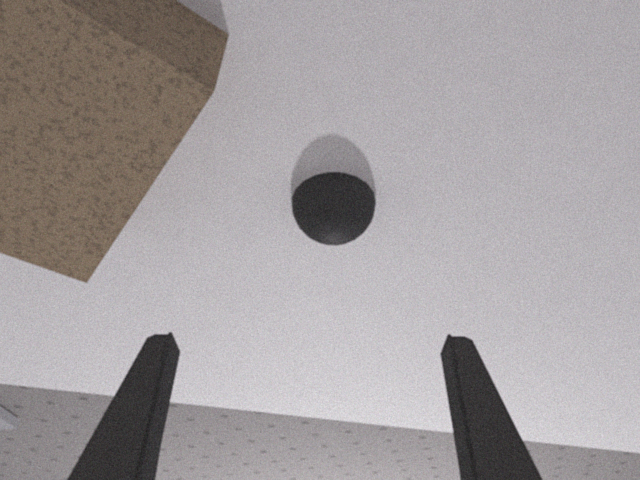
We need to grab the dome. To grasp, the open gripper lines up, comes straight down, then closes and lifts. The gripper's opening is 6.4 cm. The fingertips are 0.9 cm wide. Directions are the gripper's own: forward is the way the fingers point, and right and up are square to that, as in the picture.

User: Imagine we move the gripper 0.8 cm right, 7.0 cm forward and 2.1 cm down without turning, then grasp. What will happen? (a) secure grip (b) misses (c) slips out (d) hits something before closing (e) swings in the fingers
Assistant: c

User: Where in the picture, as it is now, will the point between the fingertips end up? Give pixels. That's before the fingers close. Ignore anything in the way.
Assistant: [337, 198]

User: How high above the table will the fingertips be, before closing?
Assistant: 1.0 cm

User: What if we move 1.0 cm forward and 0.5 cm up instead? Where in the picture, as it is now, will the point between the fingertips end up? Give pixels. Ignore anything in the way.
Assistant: [310, 298]

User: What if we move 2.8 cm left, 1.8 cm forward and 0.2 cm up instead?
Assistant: [204, 275]

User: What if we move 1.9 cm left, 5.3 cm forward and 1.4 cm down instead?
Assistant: [256, 221]
